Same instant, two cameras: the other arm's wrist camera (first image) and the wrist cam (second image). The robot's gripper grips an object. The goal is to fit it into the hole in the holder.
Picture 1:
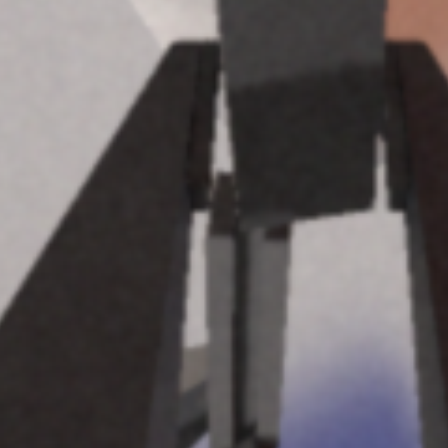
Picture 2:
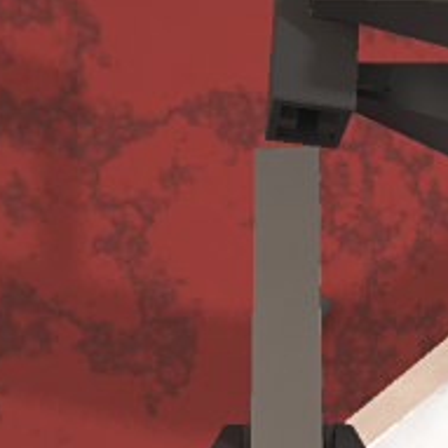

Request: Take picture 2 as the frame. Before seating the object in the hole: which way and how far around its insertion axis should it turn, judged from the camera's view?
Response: clockwise 11.9°
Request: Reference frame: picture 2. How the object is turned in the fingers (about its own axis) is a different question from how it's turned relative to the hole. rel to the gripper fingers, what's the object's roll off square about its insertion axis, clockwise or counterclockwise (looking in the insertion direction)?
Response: counterclockwise
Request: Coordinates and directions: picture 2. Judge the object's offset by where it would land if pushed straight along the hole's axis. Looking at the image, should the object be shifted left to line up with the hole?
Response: No
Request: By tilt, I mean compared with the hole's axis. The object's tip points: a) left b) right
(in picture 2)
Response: a
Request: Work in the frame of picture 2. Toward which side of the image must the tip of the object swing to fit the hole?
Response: Right
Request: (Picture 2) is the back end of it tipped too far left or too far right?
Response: right
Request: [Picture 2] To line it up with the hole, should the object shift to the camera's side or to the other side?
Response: the other side
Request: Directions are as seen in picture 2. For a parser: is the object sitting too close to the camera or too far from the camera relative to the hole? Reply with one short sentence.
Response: It is too close to the camera.
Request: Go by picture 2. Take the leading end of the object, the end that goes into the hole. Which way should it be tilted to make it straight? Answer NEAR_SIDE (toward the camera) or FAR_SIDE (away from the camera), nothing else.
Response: NEAR_SIDE
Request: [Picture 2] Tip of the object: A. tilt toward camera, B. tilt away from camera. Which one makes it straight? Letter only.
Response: A
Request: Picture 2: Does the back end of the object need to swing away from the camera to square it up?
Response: Yes
